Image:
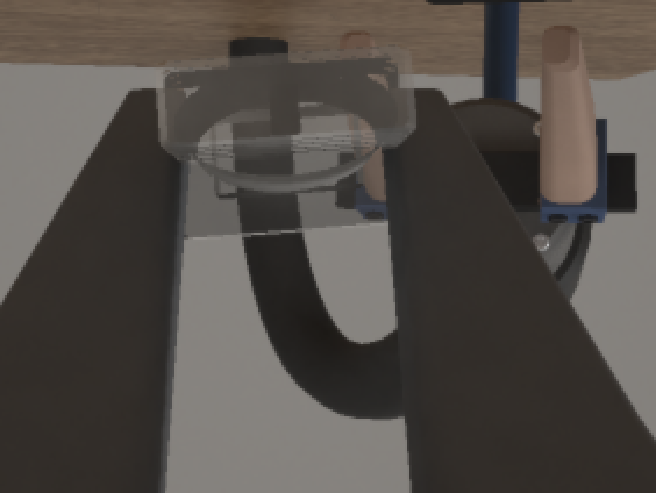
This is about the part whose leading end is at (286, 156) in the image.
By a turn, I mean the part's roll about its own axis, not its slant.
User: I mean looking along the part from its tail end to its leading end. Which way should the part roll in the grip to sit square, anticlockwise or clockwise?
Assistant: Clockwise

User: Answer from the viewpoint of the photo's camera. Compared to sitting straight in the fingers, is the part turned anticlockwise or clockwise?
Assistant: Anticlockwise

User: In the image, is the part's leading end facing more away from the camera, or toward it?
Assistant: Away

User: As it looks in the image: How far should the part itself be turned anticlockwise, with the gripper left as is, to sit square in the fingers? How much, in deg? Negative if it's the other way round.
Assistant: -4

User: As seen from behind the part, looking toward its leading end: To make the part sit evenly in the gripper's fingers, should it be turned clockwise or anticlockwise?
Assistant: Clockwise
